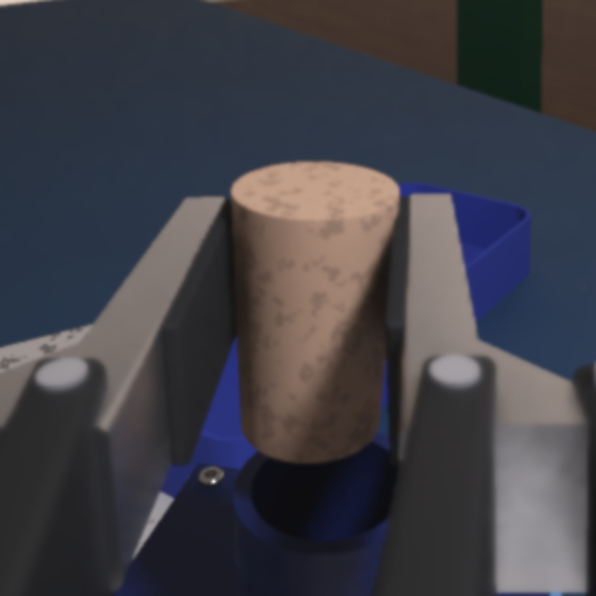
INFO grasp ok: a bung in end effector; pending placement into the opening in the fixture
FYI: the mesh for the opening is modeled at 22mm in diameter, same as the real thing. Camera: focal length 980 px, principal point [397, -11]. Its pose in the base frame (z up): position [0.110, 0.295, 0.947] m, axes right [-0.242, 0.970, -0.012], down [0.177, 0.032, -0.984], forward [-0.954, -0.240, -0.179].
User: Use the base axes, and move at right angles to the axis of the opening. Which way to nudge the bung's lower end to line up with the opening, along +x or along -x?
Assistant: -x

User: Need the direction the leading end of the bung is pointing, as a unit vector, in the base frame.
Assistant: [0.05, -0.04, -1.00]

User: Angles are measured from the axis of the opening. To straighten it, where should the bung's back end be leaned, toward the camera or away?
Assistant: It should be leaned toward the camera.

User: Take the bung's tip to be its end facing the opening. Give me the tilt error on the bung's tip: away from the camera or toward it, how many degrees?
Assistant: Toward the camera, 1.7°

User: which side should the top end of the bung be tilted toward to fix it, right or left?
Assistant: left

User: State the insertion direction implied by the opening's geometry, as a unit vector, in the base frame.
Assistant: [0.00, 0.00, -1.00]

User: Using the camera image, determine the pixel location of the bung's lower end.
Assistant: [310, 420]

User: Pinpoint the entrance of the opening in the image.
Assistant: [329, 483]

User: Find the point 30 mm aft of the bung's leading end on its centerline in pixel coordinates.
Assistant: [315, 214]

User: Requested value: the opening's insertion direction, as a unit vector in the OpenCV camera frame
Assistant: [0.01, 0.98, 0.18]

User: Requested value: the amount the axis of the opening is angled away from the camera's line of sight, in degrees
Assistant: 53.0°

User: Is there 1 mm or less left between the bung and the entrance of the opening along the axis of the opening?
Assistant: No

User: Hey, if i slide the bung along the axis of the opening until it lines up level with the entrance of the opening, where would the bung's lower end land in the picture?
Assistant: [312, 484]

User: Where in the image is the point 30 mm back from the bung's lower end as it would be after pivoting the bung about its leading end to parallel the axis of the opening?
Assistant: [304, 217]

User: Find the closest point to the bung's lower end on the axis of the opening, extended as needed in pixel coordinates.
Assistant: [327, 419]

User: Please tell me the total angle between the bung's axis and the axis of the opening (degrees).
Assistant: 3.4°
